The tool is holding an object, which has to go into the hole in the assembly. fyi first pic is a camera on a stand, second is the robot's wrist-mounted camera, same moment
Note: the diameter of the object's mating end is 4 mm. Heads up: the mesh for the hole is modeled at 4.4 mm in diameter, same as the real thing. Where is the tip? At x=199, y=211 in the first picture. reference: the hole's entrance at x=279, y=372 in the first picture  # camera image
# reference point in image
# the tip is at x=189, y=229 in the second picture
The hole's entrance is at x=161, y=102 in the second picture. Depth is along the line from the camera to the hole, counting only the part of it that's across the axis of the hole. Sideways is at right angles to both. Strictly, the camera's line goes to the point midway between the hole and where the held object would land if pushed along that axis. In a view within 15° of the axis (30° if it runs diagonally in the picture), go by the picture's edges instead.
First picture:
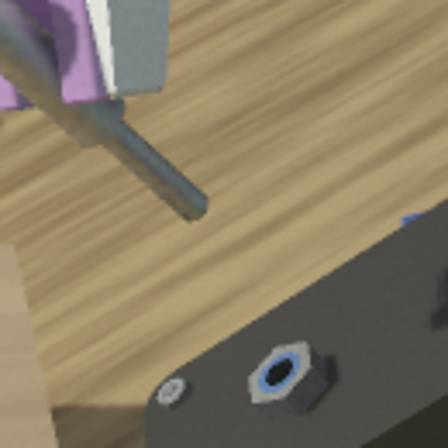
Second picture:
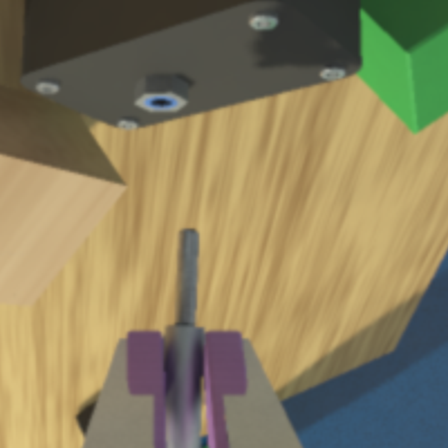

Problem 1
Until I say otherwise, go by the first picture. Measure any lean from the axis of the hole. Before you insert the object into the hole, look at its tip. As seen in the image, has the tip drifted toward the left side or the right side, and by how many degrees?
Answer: The right side, 5 degrees
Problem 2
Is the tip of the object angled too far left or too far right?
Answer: Too far right
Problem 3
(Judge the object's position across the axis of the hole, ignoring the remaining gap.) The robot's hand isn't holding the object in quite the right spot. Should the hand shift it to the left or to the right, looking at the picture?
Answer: It should shift it to the left.
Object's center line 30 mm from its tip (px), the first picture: x=33, y=61
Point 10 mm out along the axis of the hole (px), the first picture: x=233, y=323
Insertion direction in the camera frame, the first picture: [0.58, 0.57, 0.58]
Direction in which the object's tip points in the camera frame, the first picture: [0.63, 0.51, 0.58]
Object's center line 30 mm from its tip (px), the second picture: x=181, y=393
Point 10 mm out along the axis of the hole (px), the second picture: x=160, y=151
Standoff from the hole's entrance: 26 mm
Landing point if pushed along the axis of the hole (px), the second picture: x=190, y=95
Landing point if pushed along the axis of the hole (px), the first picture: x=324, y=346
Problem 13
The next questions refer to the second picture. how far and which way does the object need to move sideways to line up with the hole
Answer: 6 mm left
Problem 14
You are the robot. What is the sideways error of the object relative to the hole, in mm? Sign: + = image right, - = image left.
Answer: +6 mm
